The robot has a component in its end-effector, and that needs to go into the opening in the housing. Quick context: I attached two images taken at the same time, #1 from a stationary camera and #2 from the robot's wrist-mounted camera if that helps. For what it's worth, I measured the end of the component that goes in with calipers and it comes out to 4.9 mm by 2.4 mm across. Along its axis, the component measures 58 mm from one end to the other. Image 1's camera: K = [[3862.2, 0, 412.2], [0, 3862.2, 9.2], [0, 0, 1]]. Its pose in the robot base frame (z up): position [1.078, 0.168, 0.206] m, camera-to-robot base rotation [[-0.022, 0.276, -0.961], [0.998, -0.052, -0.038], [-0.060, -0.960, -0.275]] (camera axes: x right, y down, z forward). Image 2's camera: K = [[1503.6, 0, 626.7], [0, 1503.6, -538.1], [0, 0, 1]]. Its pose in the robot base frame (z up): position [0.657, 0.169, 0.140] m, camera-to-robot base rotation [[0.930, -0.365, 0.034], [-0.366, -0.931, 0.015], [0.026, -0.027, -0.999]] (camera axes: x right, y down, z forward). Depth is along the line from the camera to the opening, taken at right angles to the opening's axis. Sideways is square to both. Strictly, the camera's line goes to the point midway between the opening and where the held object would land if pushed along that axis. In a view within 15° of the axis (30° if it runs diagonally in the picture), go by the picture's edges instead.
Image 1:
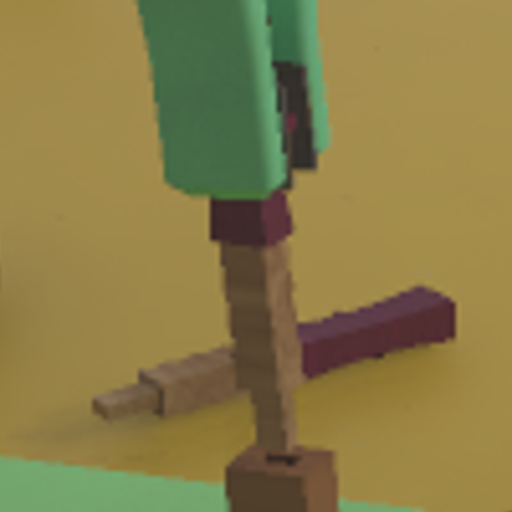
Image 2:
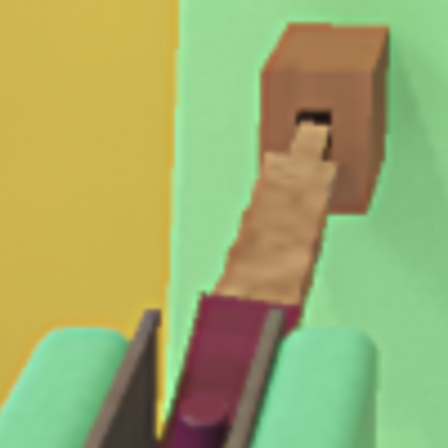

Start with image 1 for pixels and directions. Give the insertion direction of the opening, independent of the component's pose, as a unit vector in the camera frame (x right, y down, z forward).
[0.06, 0.96, 0.27]

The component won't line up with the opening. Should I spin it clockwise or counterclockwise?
Spin it 9° counterclockwise.

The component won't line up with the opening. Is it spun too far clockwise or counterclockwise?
It's spun 9° too far clockwise.

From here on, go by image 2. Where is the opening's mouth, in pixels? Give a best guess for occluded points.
(313, 142)

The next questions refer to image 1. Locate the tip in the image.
(278, 446)

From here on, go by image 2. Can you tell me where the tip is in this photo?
(309, 152)

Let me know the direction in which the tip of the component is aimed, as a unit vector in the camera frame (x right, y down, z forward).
[-0.06, -0.01, 1.00]

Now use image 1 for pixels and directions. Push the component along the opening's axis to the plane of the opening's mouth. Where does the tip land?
(278, 458)

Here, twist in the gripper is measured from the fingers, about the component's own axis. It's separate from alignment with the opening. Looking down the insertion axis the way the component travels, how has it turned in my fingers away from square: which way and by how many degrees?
Clockwise, 9 degrees

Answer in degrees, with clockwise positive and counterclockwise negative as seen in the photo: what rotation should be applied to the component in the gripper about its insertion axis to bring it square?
-9°

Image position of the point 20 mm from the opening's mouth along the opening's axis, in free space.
(268, 312)

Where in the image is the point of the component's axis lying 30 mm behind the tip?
(251, 227)

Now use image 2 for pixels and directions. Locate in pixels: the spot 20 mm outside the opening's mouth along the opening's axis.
(260, 267)

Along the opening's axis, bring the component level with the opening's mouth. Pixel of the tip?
(313, 143)

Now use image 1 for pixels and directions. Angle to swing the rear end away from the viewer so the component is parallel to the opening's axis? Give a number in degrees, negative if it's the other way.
1

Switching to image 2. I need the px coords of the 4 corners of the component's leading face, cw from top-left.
(300, 120), (330, 125), (319, 185), (289, 180)

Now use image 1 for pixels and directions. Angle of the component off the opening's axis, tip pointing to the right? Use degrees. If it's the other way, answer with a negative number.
3

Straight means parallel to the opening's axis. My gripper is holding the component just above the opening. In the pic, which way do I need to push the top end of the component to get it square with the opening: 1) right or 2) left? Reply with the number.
1

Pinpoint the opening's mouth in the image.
(279, 458)

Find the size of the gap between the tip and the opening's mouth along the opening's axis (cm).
0.17 cm
